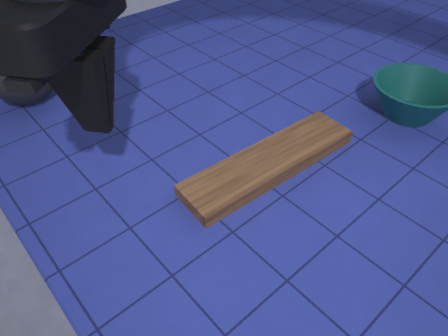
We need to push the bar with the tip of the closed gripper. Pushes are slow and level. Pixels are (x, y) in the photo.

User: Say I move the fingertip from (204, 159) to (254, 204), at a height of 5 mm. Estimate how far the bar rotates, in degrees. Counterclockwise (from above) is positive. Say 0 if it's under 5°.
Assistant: 35
